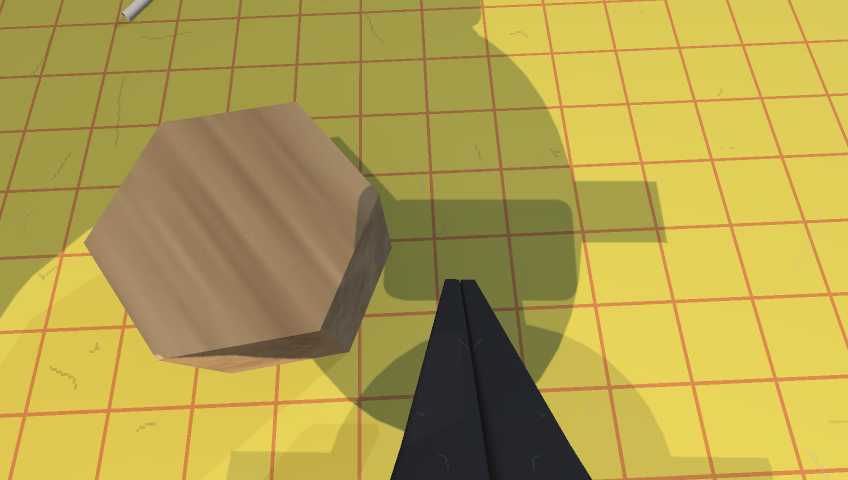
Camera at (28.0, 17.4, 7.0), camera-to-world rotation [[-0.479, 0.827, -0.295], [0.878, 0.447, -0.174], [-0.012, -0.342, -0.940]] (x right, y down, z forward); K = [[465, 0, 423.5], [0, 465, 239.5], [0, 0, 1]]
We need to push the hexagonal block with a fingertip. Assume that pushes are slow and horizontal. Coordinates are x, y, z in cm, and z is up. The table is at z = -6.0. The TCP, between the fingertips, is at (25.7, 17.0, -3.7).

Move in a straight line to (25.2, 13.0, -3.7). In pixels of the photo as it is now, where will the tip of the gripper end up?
(325, 215)

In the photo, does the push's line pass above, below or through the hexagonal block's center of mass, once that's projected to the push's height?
Above it

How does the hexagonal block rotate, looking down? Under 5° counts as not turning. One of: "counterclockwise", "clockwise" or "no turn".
counterclockwise

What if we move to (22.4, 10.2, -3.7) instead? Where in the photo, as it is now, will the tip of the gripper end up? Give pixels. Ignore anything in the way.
(298, 90)

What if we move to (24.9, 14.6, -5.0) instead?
(393, 251)
